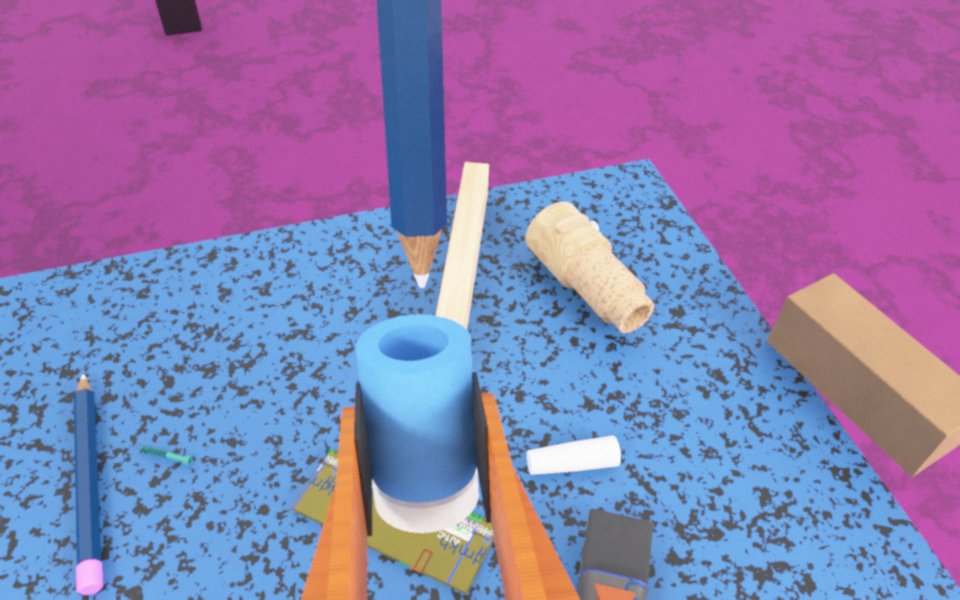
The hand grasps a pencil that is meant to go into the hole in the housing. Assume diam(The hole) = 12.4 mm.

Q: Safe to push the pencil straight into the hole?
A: Not yet. Swing the pencil's back end 4° further from the camera, pivoting on its leading end. Move the pencil 0.2 cm to the left and 1.4 cm nearer to the camera. Then slide it straight in.
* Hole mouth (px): (413, 342)
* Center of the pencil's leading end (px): (422, 286)
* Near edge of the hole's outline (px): (414, 360)
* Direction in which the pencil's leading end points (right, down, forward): [0.00, 0.86, 0.51]
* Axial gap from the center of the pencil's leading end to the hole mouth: 0.4 cm
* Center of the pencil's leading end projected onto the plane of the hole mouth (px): (423, 304)
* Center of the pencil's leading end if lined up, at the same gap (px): (411, 323)
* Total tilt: 4°
